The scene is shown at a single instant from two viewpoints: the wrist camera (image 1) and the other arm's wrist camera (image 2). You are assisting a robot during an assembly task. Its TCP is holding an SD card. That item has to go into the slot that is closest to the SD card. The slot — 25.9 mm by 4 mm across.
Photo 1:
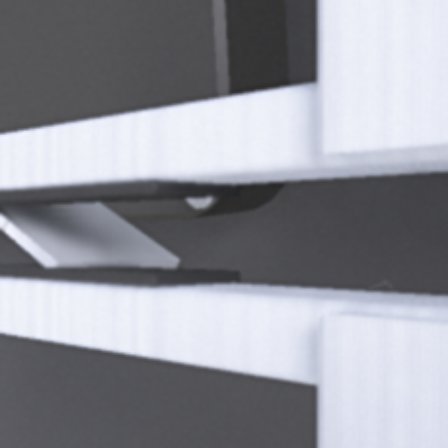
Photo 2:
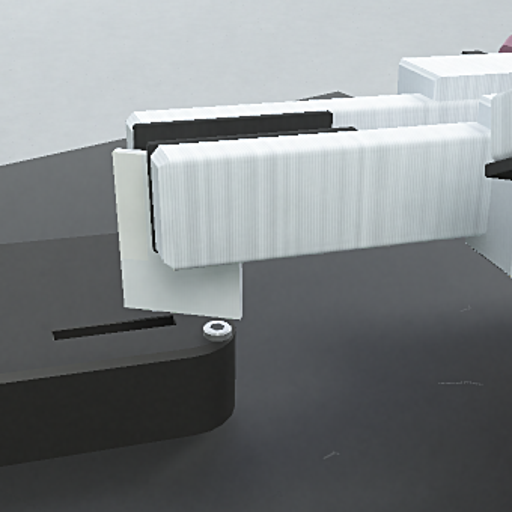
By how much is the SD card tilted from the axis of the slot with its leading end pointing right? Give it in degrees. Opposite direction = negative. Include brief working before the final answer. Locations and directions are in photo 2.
Leading end at [183, 312]
10 mm back along its center line: [181, 265]
If it were straight, that would be at [182, 267]
The difference has a component of 1.0 px left
At about 5.18 px/mm, that's 1.0 / 5.18 = 0.2 mm
Its tail end leans asin(0.2 / 10) = 1° that way, so its leading end points right
Final answer: 1

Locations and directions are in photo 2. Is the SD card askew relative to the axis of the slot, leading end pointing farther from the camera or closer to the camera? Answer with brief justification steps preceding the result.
Leading end at [183, 312]
10 mm back along its center line: [181, 265]
If it were straight, that would be at [182, 267]
The difference has a component of 2.1 px farther from the camera
At about 2.39 px/mm, that's 2.1 / 2.39 = 0.9 mm
Its tail end leans asin(0.9 / 10) = 5° that way, so its leading end points closer to the camera
Final answer: Closer

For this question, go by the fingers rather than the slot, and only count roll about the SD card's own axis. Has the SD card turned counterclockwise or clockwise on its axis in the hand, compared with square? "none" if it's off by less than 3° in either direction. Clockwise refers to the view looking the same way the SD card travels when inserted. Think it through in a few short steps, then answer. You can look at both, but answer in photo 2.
Across its leading end, its midline runs from [126, 305] to [241, 318]
Square in the fingers, that would run from [123, 319] to [241, 304]
So it's rolled about 31° clockwise
Final answer: Clockwise

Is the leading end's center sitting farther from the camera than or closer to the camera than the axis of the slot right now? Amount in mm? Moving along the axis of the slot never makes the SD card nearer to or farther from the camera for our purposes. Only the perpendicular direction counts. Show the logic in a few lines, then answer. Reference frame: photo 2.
Photo 2: leading end at [183, 312], slot at [115, 327]
Photo 1: leading end at [132, 231], slot at [114, 159]
Let g be the gap along the axis, d the offset away from photo 2's camera, and s the offset to the right in photo 2
s ≈ 14.0 mm
In photo 2 it looks 2.2 mm out along the axis: 0.86 g + 0.51 d - 0.02 s = 2.2
In photo 1 it looks 14.4 mm across the axis (down is positive): -0.99 d + 0.14 s = 14.4
Solving: g = 10.3 mm, d = -12.6 mm
Final answer: 12.6 mm closer

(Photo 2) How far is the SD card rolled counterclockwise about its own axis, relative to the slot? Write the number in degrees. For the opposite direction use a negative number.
-31

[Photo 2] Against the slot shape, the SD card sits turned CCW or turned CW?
CW
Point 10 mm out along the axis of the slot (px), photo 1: [82, 161]
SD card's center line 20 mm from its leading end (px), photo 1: [59, 231]
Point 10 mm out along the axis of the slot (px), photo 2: [112, 285]
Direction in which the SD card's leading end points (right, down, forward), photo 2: [-0.01, 0.88, 0.47]
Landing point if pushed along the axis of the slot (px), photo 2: [184, 355]
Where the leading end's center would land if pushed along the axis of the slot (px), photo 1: [165, 227]

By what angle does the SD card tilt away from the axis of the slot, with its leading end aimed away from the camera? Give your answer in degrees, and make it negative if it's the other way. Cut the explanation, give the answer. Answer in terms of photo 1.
0
